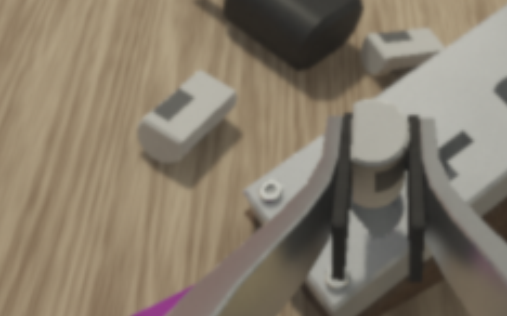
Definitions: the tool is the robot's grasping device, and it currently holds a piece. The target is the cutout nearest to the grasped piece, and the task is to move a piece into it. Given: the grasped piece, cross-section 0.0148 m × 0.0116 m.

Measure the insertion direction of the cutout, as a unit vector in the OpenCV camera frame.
[0.05, 0.52, 0.85]
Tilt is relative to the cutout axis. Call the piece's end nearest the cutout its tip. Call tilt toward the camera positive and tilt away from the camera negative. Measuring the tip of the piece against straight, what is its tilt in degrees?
-5°
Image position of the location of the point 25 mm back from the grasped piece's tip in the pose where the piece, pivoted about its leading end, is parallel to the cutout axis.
(364, 128)
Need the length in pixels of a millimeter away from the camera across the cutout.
3.8
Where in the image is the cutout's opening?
(372, 207)
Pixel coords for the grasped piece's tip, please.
(372, 178)
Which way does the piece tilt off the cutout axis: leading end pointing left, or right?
left
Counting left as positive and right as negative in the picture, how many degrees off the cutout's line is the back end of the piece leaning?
-3°
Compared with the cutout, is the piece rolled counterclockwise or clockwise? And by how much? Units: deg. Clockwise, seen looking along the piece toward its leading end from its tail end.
clockwise, 39°
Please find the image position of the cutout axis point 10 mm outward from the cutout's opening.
(369, 191)
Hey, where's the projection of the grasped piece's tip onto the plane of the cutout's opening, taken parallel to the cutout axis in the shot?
(376, 201)
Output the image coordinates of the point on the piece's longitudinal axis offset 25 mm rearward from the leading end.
(373, 137)
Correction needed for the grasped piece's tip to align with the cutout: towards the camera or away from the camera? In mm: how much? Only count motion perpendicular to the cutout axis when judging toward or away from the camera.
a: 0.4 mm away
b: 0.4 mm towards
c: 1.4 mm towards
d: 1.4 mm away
c
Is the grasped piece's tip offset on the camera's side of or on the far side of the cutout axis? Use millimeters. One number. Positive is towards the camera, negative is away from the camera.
-1.4
